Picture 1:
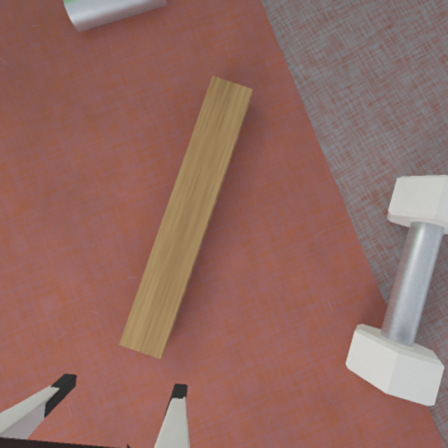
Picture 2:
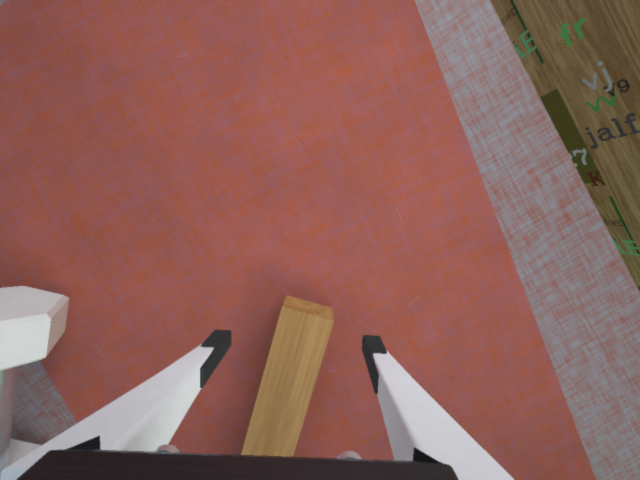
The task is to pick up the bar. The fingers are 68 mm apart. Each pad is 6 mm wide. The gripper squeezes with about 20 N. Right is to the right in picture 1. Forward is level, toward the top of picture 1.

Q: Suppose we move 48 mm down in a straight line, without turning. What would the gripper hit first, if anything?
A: Nothing
